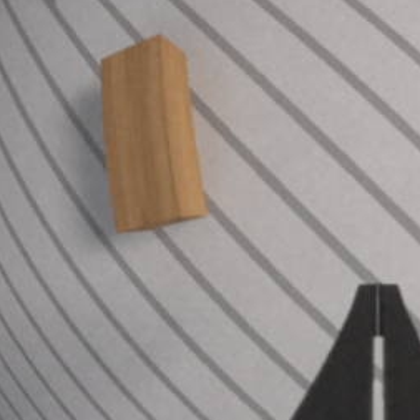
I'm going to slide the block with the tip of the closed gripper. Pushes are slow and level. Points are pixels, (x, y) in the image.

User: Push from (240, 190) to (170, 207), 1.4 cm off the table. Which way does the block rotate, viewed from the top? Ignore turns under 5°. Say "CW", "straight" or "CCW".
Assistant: CW
